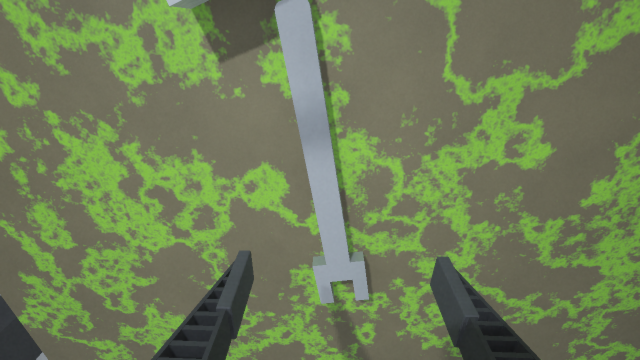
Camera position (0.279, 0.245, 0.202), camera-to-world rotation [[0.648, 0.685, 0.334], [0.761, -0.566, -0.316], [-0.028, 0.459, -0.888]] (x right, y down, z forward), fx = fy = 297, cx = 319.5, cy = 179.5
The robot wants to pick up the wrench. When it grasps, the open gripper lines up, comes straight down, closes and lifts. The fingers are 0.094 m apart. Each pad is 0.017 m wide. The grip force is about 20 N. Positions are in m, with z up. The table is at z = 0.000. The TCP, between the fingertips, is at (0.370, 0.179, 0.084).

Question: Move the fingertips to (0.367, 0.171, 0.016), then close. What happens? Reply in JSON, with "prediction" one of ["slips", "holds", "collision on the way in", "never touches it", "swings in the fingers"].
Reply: {"prediction": "never touches it"}

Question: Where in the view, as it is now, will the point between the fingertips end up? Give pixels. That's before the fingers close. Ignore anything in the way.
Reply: (326, 203)

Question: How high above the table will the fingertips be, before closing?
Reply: 0.016 m

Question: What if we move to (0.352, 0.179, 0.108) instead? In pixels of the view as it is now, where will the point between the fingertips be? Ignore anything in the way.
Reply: (318, 283)

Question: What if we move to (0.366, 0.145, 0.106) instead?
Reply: (284, 326)

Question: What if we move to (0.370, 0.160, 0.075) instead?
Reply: (315, 271)

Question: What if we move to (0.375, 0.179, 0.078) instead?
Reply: (347, 264)
